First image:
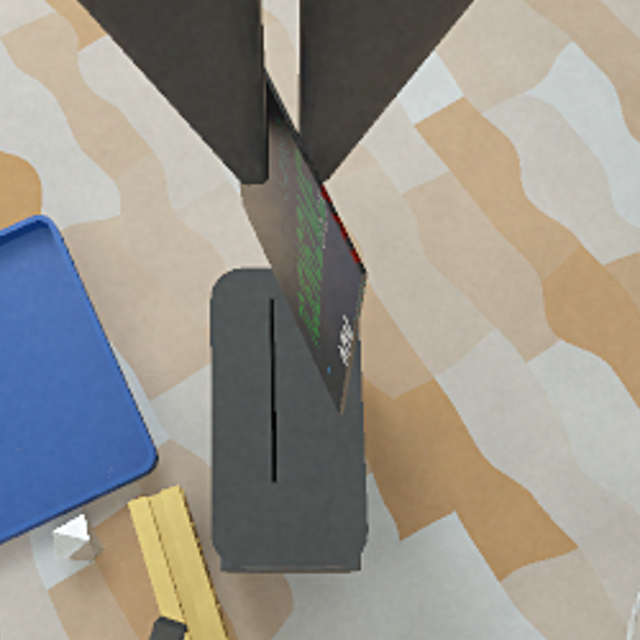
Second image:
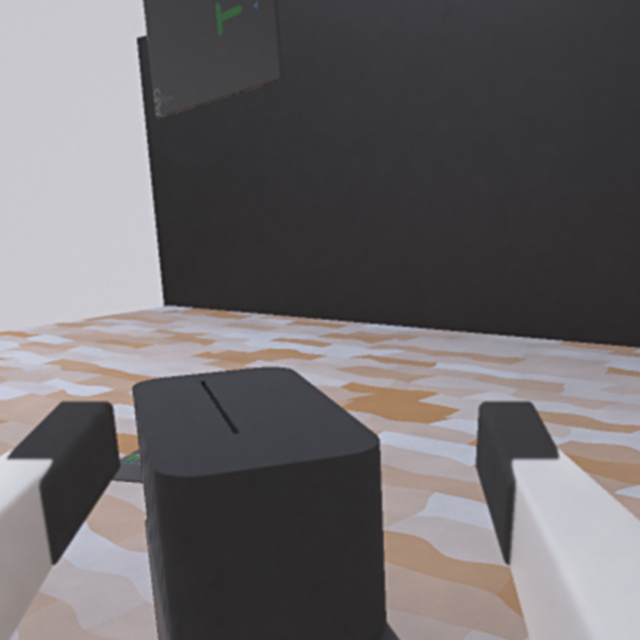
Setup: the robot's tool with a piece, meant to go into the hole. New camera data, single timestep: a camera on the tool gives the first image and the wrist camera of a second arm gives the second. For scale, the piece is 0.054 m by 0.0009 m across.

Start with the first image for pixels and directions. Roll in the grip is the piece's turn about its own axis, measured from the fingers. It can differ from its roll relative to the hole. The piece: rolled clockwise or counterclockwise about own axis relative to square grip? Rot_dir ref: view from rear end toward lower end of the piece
Counterclockwise

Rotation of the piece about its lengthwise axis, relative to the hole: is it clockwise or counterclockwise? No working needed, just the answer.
Counterclockwise

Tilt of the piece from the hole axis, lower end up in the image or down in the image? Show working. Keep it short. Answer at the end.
Lower end at (291, 306)
50 mm back along its center line: (286, 214)
If it were straight, that would be at (290, 224)
The difference has a component of 10.7 px up in the image
At about 5.39 px/mm, that's 10.7 / 5.39 = 2.0 mm
Its rear end leans asin(2.0 / 50) = 2° that way, so its lower end points down in the image
So: Down

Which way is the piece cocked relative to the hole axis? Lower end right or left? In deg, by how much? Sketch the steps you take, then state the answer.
Lower end at (291, 306)
50 mm back along its center line: (286, 214)
If it were straight, that would be at (290, 224)
The difference has a component of 3.3 px left
At about 5.76 px/mm, that's 3.3 / 5.76 = 0.6 mm
Its rear end leans asin(0.6 / 50) = 1° that way, so its lower end points right
So: Right, 1°

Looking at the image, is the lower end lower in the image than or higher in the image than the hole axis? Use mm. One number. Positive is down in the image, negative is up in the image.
-4.8

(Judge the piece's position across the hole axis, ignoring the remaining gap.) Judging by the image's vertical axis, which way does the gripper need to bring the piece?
Down
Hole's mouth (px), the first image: (273, 388)
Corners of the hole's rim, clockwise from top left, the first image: (269, 303), (273, 303), (277, 478), (272, 478)
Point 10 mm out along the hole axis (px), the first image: (272, 381)
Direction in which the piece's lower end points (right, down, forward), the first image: [0.07, 0.29, 0.95]
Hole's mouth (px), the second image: (217, 403)
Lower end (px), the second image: (212, 101)
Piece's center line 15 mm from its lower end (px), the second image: (205, 29)
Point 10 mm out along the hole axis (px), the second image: (213, 362)
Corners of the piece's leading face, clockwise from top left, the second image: (158, 117), (276, 80), (279, 80), (161, 117)
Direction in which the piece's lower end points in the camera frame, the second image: [0.06, 0.98, 0.21]
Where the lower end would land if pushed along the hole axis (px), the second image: (236, 396)
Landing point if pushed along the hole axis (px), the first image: (291, 372)
